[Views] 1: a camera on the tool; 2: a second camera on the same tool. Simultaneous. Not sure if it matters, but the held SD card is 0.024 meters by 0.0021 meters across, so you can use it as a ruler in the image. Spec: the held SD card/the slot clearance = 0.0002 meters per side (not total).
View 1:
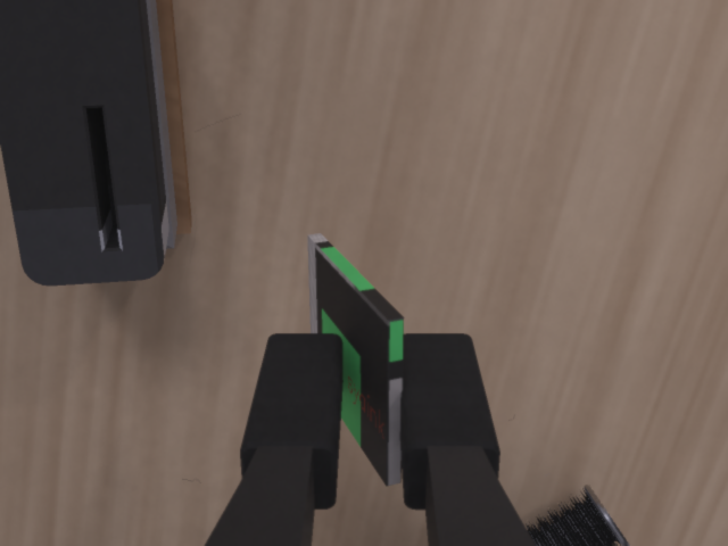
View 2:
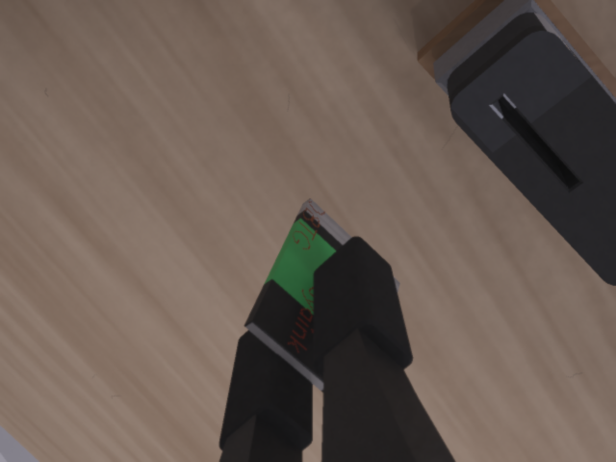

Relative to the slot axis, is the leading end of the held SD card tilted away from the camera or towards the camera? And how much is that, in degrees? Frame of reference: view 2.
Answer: Towards, 6.7°
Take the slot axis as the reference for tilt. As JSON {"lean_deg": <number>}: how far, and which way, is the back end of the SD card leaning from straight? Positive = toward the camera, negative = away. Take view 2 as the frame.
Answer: {"lean_deg": -6.7}
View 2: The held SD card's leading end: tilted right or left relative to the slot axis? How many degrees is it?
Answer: Right, 9.7°
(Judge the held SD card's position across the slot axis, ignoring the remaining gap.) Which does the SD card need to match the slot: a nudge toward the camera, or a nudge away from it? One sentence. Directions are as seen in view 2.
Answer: It needs a nudge toward the camera.
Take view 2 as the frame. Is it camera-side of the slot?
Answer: No.
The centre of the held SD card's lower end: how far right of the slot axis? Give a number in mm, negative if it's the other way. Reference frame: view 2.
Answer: -36
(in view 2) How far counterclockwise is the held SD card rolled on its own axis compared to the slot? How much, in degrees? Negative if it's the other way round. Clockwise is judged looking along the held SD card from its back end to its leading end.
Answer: 0.0
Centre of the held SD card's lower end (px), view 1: [315, 305]
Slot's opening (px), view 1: [103, 181]
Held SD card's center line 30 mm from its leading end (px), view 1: [389, 398]
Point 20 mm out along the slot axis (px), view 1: [85, 219]
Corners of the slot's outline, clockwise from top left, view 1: [85, 108], [101, 108], [119, 248], [104, 249]
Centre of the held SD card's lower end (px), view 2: [352, 243]
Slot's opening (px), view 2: [537, 144]
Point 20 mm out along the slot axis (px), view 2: [555, 188]
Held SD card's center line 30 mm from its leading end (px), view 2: [309, 363]
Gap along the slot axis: 22 mm
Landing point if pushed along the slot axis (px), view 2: [359, 192]
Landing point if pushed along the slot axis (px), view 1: [302, 255]
